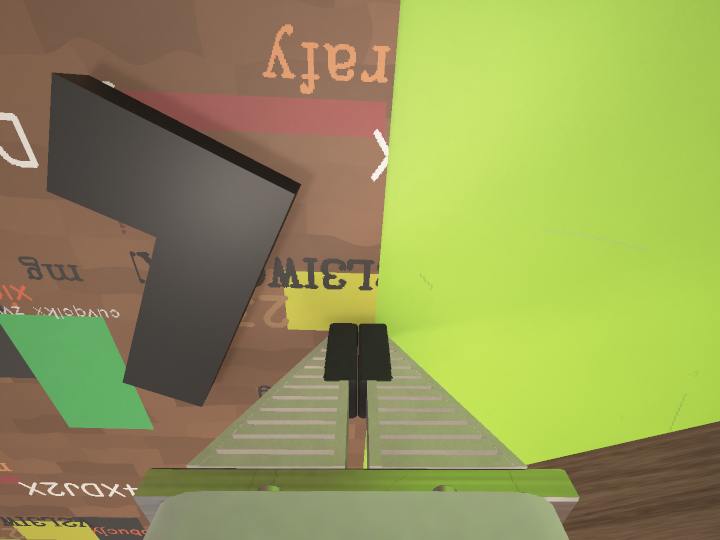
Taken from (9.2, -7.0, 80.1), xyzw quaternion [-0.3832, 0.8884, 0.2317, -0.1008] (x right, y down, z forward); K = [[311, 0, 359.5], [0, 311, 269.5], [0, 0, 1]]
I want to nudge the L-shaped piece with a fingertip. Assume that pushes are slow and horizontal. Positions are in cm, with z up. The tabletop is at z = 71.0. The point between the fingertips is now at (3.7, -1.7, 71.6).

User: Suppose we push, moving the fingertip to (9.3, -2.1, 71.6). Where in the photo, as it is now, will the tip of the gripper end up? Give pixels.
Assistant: (234, 225)

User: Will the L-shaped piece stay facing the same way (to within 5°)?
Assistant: No

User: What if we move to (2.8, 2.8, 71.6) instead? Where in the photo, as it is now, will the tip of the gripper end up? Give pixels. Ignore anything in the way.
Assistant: (294, 408)
